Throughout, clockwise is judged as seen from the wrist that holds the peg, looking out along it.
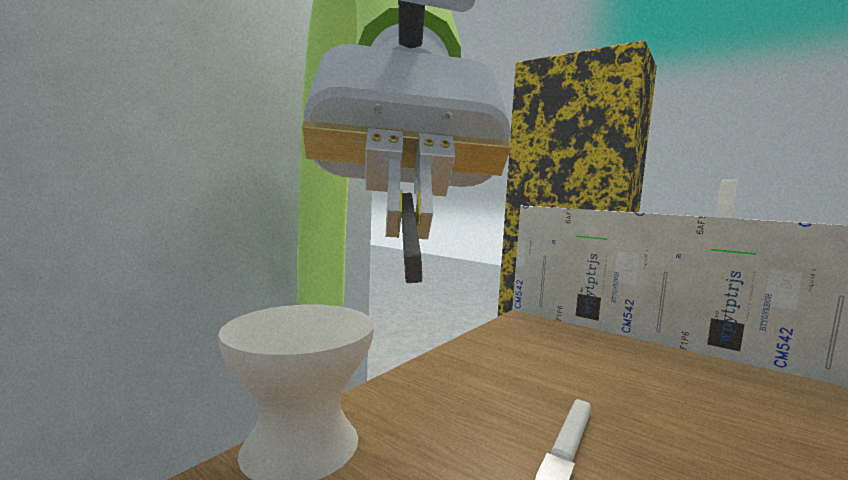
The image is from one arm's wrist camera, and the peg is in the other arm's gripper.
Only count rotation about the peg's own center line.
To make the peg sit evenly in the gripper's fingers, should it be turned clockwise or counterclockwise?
Counterclockwise

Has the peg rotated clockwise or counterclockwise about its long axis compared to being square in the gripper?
Clockwise
